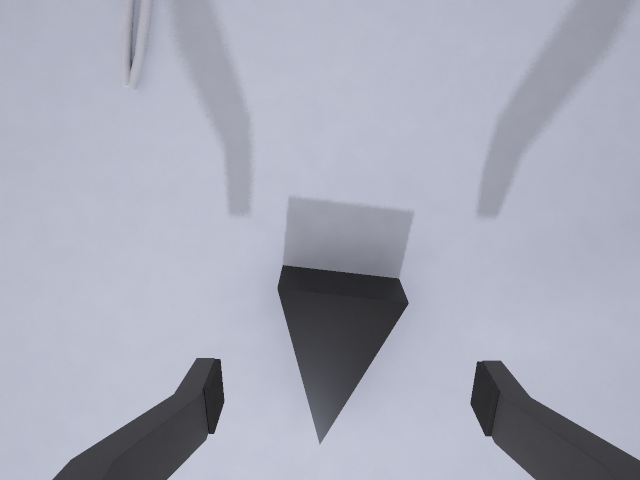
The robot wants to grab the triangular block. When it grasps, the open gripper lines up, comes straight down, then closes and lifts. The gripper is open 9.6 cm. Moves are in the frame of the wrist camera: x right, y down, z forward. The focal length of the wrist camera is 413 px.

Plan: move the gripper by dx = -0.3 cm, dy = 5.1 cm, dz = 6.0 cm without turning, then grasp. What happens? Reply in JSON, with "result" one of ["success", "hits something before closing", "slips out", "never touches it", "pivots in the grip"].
{"result": "never touches it"}

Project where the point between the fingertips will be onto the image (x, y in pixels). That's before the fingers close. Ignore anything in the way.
(334, 438)

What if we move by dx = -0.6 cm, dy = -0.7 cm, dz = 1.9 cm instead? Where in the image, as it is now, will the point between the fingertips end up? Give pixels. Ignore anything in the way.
(330, 349)

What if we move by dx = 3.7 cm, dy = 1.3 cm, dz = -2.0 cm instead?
(463, 439)

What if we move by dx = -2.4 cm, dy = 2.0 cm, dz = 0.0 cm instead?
(284, 432)

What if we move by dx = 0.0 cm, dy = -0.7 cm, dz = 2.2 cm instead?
(344, 349)

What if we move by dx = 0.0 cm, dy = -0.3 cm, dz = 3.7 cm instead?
(341, 348)
